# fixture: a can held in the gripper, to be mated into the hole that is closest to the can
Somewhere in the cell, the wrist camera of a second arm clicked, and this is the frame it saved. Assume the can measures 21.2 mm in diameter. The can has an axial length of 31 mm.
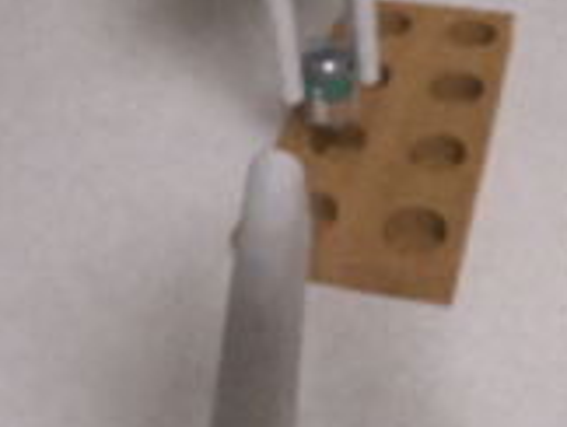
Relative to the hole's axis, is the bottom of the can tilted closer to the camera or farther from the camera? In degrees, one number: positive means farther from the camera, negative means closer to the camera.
-3

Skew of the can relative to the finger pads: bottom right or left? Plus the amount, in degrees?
0°

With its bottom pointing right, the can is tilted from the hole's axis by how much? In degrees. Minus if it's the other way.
1

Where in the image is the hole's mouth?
[337, 139]

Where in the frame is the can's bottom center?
[332, 114]

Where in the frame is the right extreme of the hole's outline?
[366, 135]

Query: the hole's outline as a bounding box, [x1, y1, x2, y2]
[308, 119, 366, 159]

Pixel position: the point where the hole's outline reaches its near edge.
[340, 159]

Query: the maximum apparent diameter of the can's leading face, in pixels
43 px

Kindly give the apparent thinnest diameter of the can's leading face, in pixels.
27 px

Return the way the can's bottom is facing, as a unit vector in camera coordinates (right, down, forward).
[0.04, 0.74, 0.67]

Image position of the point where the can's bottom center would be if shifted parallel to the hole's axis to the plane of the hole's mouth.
[335, 141]

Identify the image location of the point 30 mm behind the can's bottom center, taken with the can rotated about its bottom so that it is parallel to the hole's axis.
[325, 54]

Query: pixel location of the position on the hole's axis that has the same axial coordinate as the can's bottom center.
[334, 111]
